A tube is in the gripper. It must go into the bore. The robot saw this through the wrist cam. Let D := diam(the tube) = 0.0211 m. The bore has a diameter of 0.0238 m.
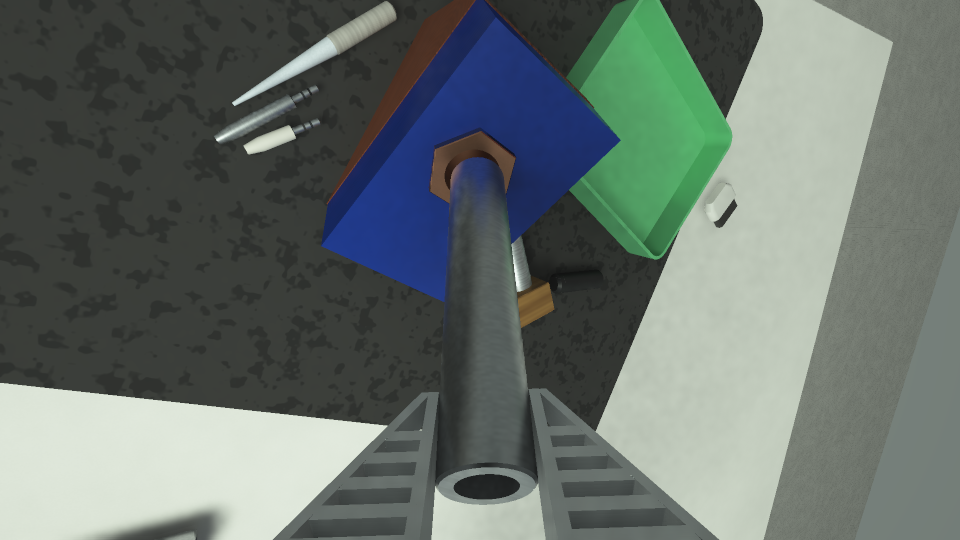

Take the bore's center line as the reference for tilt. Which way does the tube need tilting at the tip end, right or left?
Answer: Left
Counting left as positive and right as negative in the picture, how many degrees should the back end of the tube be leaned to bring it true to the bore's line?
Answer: -8°
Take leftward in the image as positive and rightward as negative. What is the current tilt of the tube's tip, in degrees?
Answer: -8°
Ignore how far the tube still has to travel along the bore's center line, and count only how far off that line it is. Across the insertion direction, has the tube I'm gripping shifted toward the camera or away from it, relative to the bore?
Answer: It has shifted toward the camera.
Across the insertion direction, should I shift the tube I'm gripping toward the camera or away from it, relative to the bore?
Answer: I should shift it away from the camera.
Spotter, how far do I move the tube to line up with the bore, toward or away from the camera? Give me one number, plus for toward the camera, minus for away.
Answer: -5.1 mm
